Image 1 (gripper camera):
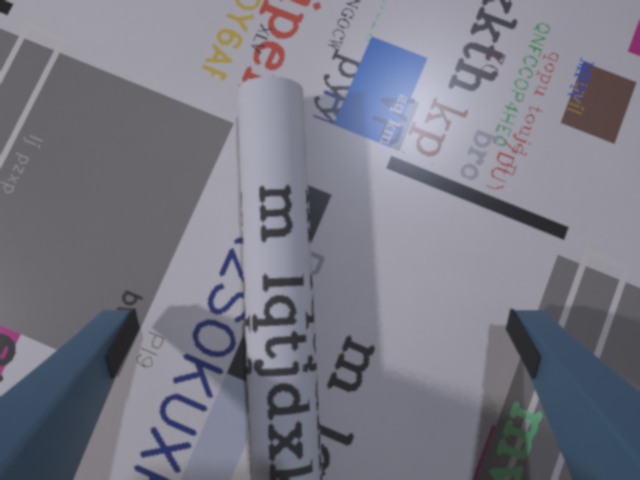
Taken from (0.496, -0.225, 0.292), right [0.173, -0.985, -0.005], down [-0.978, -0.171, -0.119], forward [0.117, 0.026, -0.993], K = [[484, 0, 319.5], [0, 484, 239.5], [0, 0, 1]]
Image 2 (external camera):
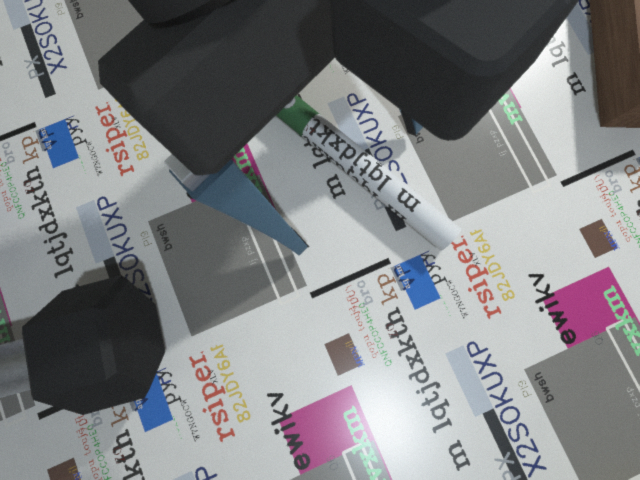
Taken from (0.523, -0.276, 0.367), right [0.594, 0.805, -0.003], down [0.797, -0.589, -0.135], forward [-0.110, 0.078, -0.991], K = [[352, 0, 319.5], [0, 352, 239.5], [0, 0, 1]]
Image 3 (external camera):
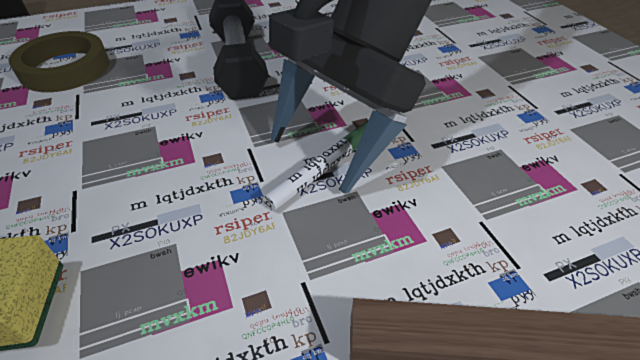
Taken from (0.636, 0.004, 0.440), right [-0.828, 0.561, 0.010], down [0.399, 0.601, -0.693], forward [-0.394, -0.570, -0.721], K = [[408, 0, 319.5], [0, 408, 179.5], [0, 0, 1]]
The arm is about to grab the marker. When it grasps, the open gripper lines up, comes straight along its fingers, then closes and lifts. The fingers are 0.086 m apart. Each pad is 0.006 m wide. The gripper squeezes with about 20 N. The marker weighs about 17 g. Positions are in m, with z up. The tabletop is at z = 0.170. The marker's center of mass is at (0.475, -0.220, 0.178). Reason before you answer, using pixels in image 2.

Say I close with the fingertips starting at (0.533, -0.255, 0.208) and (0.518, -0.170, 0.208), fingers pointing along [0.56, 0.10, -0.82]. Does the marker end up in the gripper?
Open fingertips: (372, 278) and (494, 146)
Their height above the table: 0.038 m
Way in: clear.
Between the pads: nothing. They close 0.025 m short of it.
Answer: No
